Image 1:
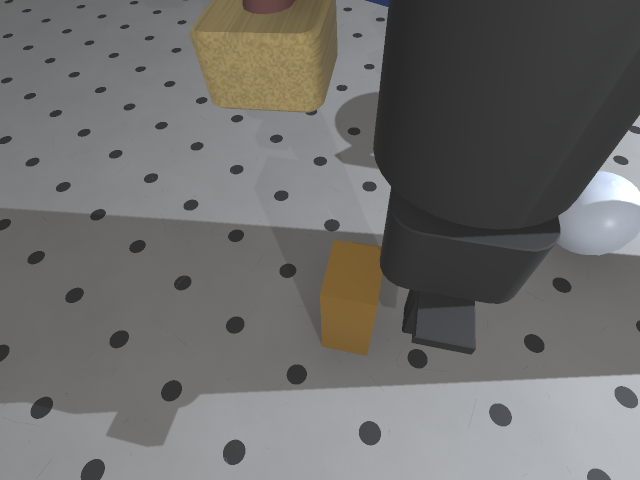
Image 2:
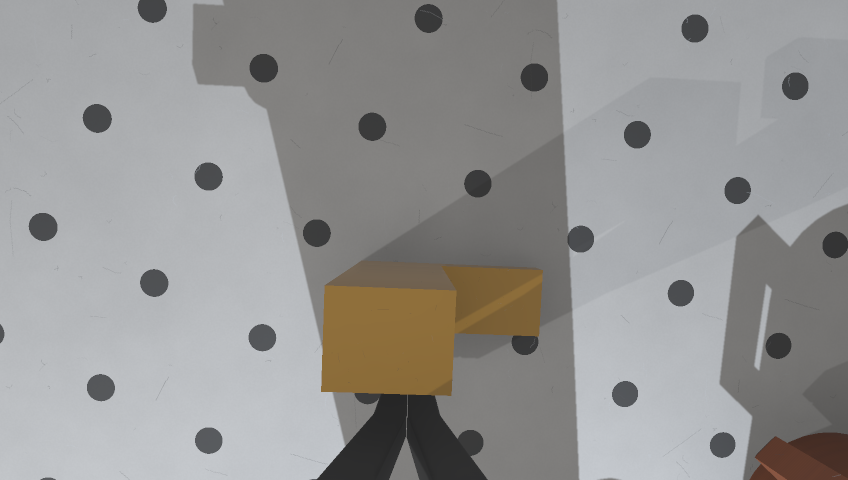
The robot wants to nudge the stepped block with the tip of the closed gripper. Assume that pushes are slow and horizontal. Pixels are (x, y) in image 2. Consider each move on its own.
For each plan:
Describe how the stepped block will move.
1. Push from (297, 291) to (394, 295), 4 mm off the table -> It slides along with almost no turn.
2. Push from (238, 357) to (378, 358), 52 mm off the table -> It slides, and turns counterclockwise by about 15° (seen from above).
